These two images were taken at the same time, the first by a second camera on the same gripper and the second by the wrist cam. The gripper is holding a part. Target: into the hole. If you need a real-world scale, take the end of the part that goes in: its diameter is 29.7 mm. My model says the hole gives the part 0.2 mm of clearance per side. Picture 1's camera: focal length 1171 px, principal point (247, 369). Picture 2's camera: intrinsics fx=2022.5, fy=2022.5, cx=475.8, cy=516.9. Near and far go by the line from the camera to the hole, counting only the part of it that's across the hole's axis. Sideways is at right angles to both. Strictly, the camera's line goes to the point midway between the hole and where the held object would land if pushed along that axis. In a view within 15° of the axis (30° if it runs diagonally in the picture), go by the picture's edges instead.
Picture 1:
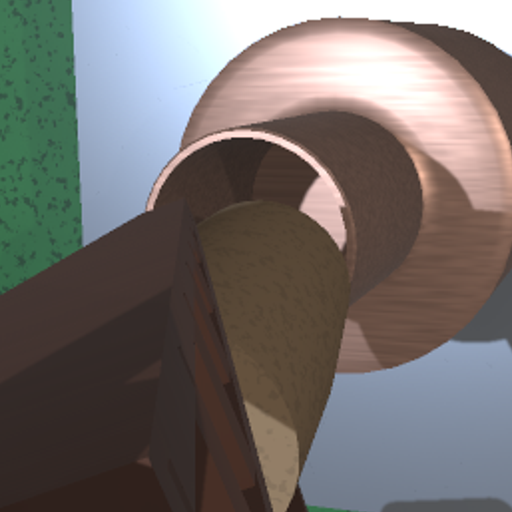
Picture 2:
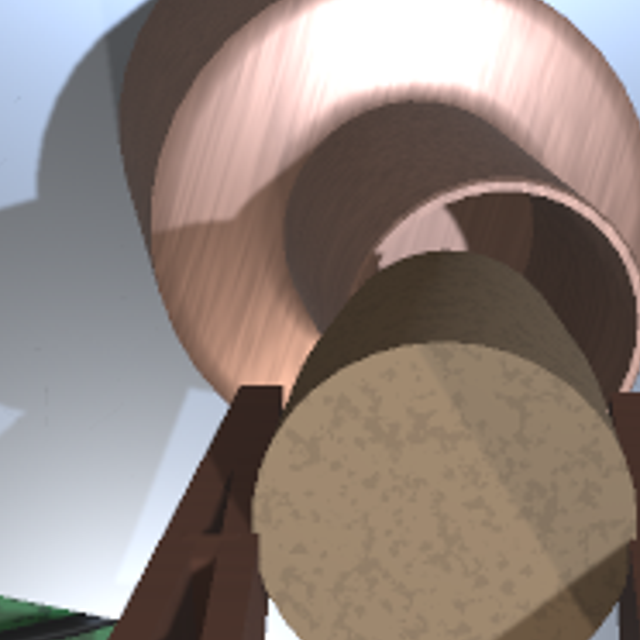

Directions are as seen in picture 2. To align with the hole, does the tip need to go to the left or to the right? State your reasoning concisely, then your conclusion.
Tip at (447, 366), hole at (498, 334)
Gap along the axis ≈ 2.7 mm
Pushed straight in, it lands at (442, 358)
Its miss has a component of 56.8 px to the left
Scale that way ≈ 9.4 px/mm
Offset = 56.8 / 9.4 = 6.0 mm
So: Right

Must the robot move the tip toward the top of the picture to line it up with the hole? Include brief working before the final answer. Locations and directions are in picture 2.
Tip at (447, 366), hole at (498, 334)
Gap along the axis ≈ 2.7 mm
Pushed straight in, it lands at (442, 358)
Its miss has a component of 21.0 px toward the bottom of the picture
Scale that way ≈ 9.24 px/mm
Offset = 21.0 / 9.24 = 2.3 mm
So: Yes

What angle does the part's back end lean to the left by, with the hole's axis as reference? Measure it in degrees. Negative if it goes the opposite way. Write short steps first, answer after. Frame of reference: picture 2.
Tip at (447, 366)
30 mm back along its center line: (445, 464)
If it were straight, that would be at (516, 463)
The difference has a component of 69.1 px to the left
At about 10.98 px/mm, that's 69.1 / 10.98 = 6.3 mm
Its back end leans asin(6.3 / 30) = 12° that way, so its tip points to the right
So: 12

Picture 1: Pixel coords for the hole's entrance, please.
(245, 243)

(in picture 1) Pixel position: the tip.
(265, 282)

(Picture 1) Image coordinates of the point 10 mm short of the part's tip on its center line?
(246, 311)

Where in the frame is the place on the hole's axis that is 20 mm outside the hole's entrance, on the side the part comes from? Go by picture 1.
(192, 267)

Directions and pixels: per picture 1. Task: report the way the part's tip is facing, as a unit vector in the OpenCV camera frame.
[0.27, -0.44, 0.85]

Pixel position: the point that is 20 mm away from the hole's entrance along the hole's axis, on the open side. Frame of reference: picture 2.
(546, 391)

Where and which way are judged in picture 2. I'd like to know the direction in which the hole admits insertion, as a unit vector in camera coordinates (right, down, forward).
[-0.22, -0.36, 0.91]

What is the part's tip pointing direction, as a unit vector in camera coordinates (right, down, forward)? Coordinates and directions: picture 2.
[-0.01, -0.36, 0.93]

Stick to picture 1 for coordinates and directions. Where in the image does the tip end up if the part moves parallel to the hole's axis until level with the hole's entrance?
(271, 279)
